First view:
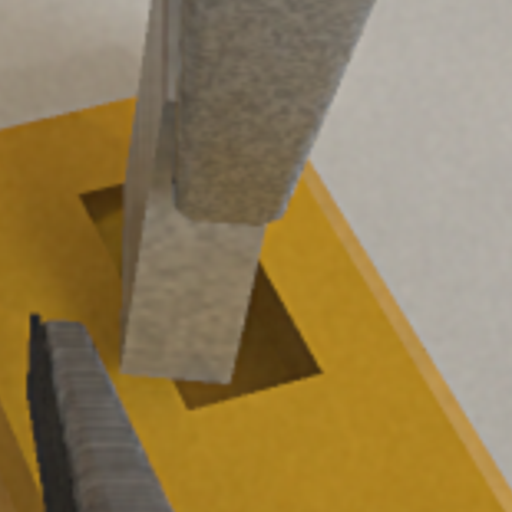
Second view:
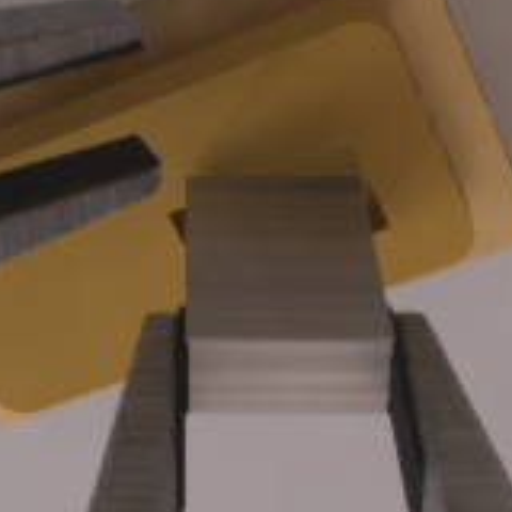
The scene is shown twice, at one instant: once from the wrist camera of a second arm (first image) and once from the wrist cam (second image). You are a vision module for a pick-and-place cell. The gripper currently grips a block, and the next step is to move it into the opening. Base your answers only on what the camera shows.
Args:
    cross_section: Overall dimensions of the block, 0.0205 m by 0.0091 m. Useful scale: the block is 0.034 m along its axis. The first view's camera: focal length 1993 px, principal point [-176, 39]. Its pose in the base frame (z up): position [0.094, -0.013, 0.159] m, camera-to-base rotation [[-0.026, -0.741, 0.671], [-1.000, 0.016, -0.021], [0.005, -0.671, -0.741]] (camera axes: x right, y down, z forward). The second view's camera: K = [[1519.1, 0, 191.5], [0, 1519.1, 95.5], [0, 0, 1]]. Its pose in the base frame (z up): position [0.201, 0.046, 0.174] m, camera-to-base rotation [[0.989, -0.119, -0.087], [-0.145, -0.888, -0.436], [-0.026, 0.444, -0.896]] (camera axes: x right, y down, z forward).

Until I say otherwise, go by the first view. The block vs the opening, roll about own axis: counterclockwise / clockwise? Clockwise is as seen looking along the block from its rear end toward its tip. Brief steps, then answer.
Across its tip, its midline runs from [121, 278] to [226, 287]
Matched to the opening, that would run from [126, 295] to [221, 269]
So it's rolled about 24° clockwise
=> Clockwise
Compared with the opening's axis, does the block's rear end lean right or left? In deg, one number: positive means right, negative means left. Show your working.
Tip at [174, 282]
10 mm back along its center line: [187, 210]
If it were straight, that would be at [190, 213]
The difference has a component of 3.5 px left
At about 12.24 px/mm, that's 3.5 / 12.24 = 0.3 mm
Its rear end leans asin(0.3 / 10) = 2° that way, so its tip points right
=> -2
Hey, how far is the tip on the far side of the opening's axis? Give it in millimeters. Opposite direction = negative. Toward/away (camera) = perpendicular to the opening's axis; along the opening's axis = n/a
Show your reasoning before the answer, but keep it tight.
The first view: tip at [174, 282], opening at [196, 280]
The second view: tip at [272, 208], opening at [278, 220]
Let g be the gap along the axis, d the offset away from the first view's camera, and s the offset to the right in the first view
s ≈ -1.8 mm
In the first view it looks -0.7 mm out along the axis: 0.6 g + 0.8 d + 0.01 s = -0.7
In the second view it looks -0.7 mm across the axis (right is positive): 0.97 d - 0.25 s = -0.7
Solving: g = 0.4 mm, d = -1.2 mm
=> -1.2
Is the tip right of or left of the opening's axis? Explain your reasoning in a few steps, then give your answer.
Tip at [174, 282], opening at [196, 280]
Gap along the axis ≈ 0.5 mm
Pushed straight in, it lands at [173, 286]
Its miss has a component of 21.0 px left
Scale that way ≈ 11.7 px/mm
Offset = 21.0 / 11.7 = 1.8 mm
=> Left
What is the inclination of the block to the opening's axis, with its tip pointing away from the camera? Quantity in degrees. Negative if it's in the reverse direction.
-1
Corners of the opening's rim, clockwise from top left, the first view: [78, 194], [203, 162], [323, 373], [188, 411]
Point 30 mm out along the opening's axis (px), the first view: [252, 53]
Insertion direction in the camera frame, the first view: [0.00, 0.67, 0.74]
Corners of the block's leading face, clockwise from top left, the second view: [186, 175], [359, 175], [356, 241], [186, 241]
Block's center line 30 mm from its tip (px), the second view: [286, 352]
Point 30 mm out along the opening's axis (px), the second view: [286, 371]
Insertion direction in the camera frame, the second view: [0.03, -0.44, 0.90]
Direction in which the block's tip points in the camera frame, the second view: [0.00, -0.42, 0.91]
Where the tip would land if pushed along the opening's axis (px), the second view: [272, 206]
